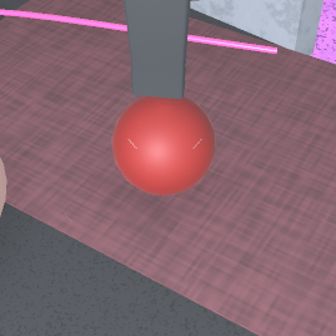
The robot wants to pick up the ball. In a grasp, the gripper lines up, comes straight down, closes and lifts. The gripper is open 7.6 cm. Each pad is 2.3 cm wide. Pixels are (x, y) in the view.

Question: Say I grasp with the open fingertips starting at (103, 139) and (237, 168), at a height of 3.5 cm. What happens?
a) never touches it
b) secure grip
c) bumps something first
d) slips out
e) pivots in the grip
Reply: b
